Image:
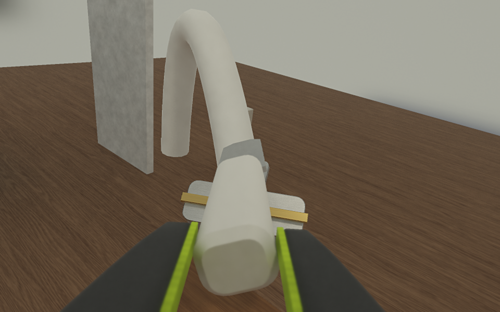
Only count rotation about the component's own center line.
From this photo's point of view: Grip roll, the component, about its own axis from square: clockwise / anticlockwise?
Anticlockwise
